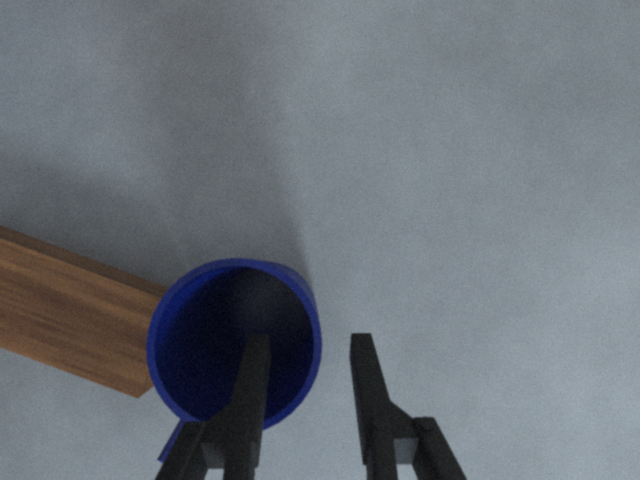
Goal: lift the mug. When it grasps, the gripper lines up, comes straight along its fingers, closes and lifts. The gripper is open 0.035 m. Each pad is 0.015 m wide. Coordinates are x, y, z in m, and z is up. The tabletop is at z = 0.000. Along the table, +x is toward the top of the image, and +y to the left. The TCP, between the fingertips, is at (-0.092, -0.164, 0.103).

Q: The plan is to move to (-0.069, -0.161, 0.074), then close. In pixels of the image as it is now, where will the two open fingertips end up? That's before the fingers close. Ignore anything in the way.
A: (272, 289) and (339, 288)

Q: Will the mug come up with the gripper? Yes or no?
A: Yes

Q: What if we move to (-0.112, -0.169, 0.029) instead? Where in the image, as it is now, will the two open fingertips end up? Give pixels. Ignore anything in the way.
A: (290, 353) and (345, 352)

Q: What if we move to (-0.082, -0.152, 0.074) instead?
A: (252, 315) and (320, 314)

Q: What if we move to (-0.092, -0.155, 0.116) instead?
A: (243, 354) and (331, 353)

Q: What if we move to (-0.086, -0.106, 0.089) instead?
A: (150, 327) and (225, 326)
